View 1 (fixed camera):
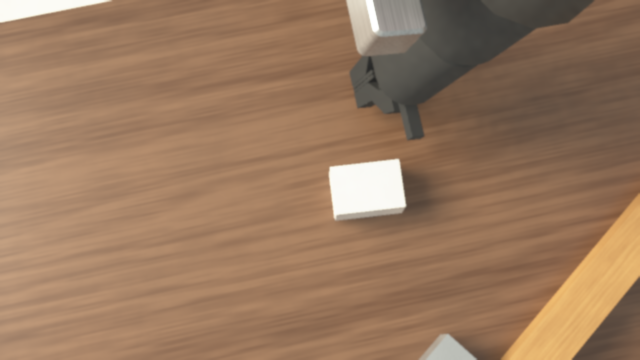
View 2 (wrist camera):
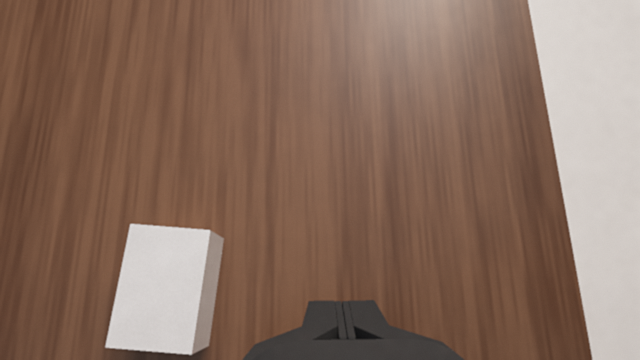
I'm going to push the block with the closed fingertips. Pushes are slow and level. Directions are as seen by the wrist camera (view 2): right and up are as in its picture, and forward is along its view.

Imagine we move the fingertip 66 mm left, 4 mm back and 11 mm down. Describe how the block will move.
It slides, and turns clockwise by about 50° (seen from above).
